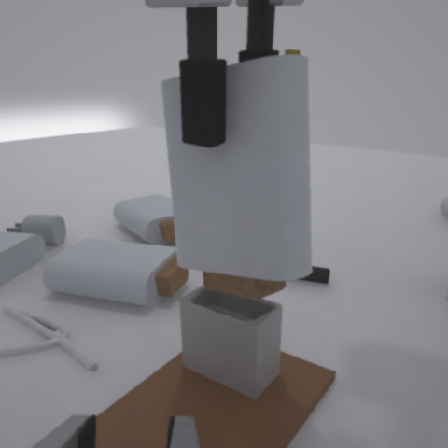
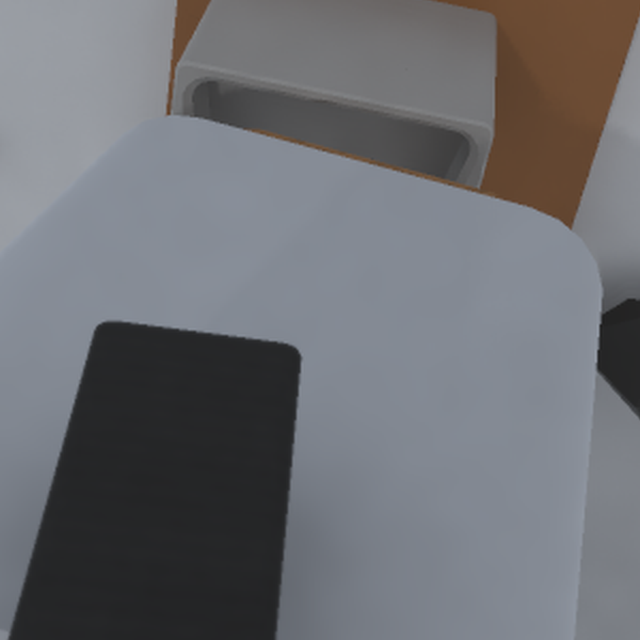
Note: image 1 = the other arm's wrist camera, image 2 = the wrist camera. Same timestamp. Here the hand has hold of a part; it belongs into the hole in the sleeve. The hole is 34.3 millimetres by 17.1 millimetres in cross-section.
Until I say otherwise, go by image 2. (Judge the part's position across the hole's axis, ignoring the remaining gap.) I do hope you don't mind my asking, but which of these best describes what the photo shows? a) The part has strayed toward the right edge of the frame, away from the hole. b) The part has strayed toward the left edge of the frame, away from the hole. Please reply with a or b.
a
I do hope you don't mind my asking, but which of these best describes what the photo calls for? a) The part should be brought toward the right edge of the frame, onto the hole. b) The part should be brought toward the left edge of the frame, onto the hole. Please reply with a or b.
b
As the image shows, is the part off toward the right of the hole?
Yes
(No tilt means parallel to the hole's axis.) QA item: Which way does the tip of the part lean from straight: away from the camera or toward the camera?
The tip leans 5° away from the camera.
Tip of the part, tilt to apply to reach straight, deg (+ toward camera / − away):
5°
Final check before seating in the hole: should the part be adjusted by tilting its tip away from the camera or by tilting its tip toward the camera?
It should be adjusted by tilting its tip 5° toward the camera.
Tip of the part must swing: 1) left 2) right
1
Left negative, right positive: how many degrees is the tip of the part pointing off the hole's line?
7°
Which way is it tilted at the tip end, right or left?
right
